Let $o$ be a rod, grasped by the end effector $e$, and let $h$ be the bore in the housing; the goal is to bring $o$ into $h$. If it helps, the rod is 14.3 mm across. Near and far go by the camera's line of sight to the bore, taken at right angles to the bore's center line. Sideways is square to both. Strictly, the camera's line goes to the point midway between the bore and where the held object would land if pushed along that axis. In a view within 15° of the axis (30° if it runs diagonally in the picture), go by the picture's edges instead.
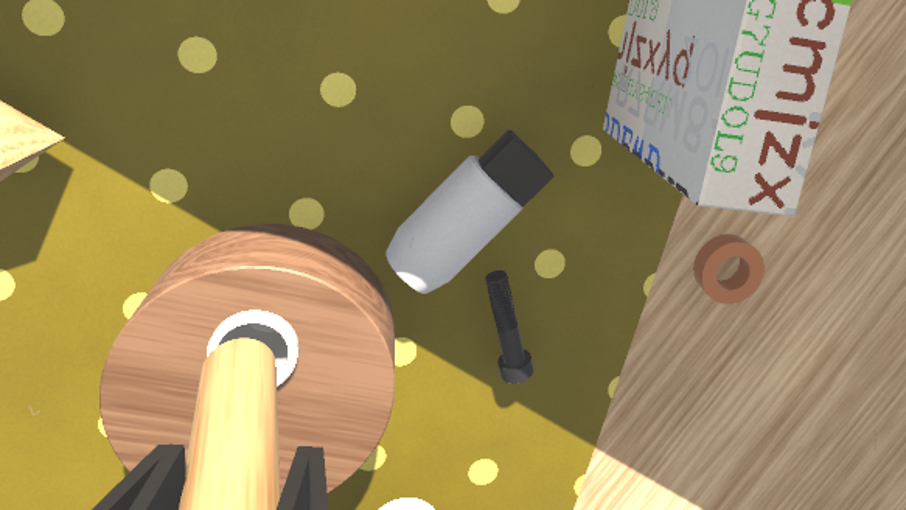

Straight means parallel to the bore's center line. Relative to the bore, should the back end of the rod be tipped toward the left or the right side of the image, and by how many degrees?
Toward the left side, 9 degrees
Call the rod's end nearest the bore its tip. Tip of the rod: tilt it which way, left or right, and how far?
9° to the right
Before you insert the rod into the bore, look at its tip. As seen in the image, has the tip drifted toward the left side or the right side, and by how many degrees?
The left side, 9 degrees
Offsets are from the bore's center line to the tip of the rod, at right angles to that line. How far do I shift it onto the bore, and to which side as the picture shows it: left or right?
1.8 mm to the right
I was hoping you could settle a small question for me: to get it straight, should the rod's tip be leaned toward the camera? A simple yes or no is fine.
Yes
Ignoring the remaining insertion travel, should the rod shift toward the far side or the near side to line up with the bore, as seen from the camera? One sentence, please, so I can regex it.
It should shift toward the far side.
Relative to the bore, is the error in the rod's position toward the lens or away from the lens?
Toward the lens
